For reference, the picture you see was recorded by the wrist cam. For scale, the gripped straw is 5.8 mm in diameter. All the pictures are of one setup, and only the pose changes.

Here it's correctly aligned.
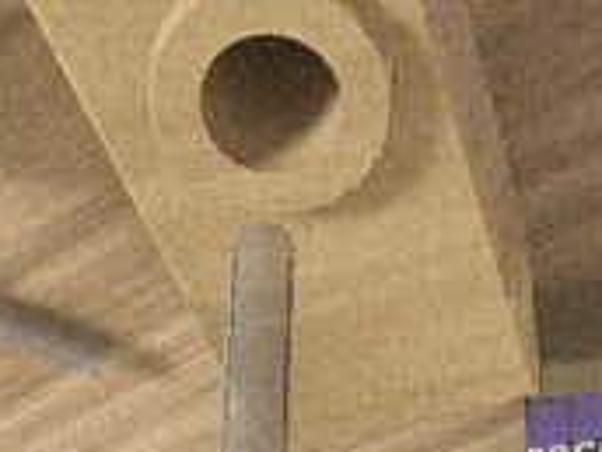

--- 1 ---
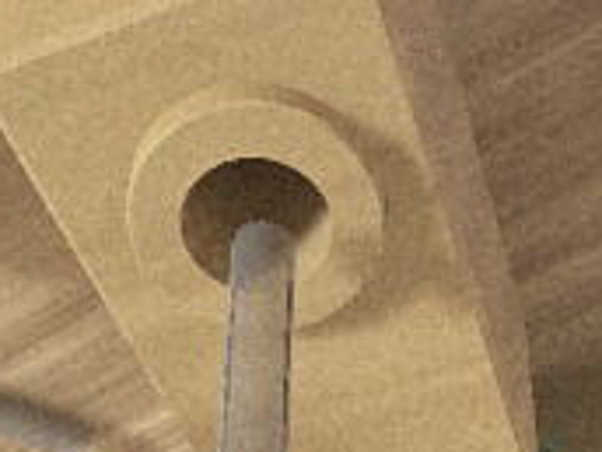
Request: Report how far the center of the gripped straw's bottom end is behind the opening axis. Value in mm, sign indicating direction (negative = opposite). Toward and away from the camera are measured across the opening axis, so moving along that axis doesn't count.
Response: -1.5
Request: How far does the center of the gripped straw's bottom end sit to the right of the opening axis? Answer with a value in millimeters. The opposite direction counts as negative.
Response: 0.8
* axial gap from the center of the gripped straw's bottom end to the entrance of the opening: 5.0 mm

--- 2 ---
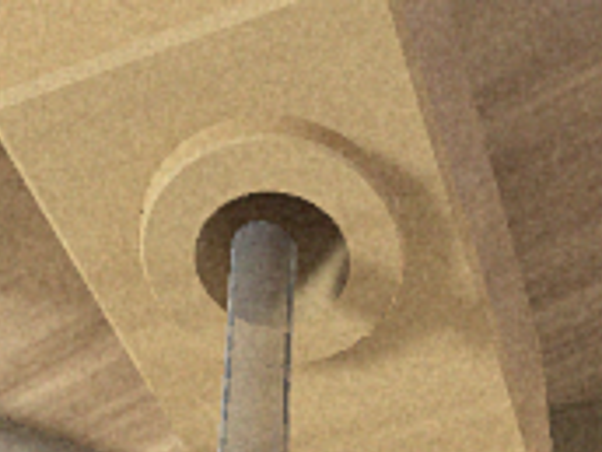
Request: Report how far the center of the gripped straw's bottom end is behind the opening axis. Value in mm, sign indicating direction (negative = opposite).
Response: -1.3
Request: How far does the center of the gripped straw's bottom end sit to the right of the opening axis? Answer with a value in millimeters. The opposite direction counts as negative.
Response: -0.8
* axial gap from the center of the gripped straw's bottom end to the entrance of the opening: 0.2 mm

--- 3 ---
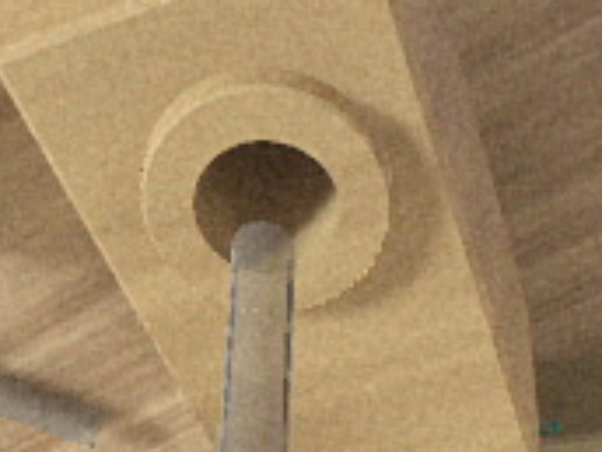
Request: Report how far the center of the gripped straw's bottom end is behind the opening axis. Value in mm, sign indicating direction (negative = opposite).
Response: -3.1
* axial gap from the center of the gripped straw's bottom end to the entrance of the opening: 10.2 mm

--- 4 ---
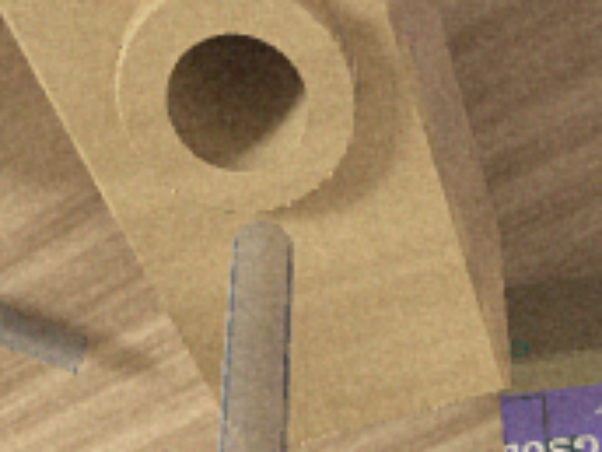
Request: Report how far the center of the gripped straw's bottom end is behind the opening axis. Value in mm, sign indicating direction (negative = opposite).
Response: -1.2
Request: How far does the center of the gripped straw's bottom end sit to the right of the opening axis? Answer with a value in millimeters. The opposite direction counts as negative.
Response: 3.2
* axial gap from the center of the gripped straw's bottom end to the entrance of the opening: 23.5 mm

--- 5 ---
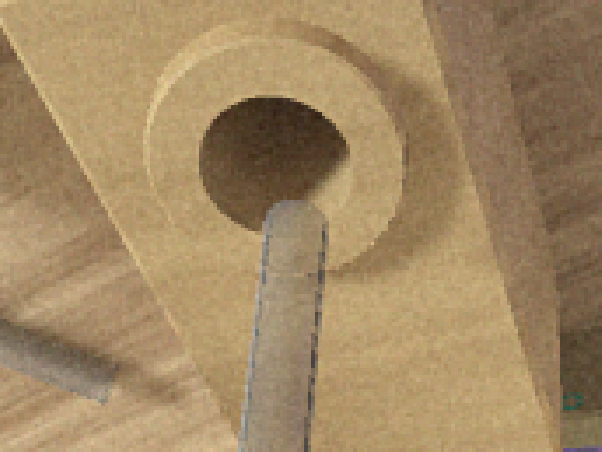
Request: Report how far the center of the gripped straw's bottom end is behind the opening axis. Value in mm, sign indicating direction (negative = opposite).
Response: -0.4
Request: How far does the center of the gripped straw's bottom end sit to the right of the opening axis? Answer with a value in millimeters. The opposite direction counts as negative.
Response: 2.4
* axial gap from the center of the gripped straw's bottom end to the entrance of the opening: 7.9 mm

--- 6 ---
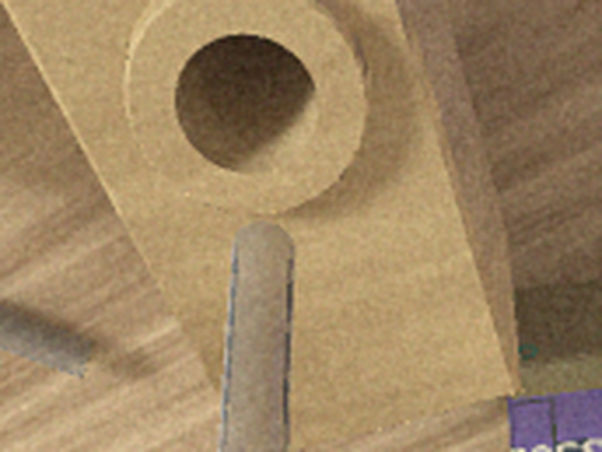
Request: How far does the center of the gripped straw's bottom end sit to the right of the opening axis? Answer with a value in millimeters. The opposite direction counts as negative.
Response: 2.3
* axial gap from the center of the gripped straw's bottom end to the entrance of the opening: 22.0 mm

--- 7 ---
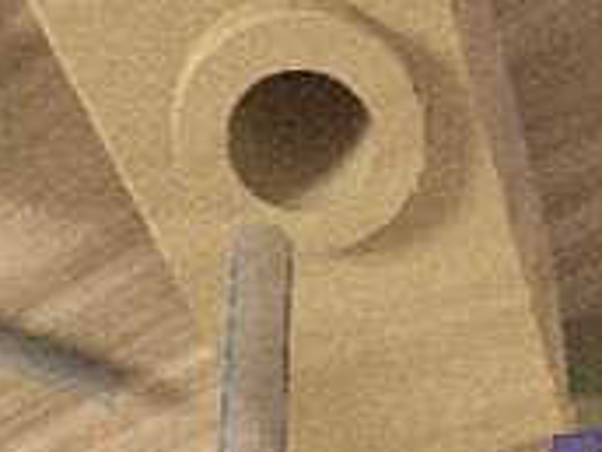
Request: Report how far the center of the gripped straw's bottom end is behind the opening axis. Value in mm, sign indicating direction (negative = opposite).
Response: 1.9
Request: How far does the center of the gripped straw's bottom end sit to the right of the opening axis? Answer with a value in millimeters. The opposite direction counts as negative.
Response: -3.1
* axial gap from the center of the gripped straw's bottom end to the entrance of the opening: 13.3 mm
